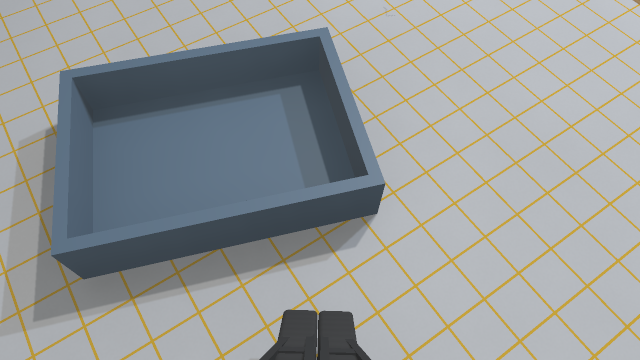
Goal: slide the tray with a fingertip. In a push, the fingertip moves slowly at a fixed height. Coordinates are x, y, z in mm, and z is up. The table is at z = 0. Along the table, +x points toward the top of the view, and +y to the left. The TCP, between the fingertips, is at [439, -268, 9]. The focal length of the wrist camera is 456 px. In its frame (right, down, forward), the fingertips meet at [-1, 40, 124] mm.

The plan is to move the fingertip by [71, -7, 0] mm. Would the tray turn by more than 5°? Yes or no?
Yes
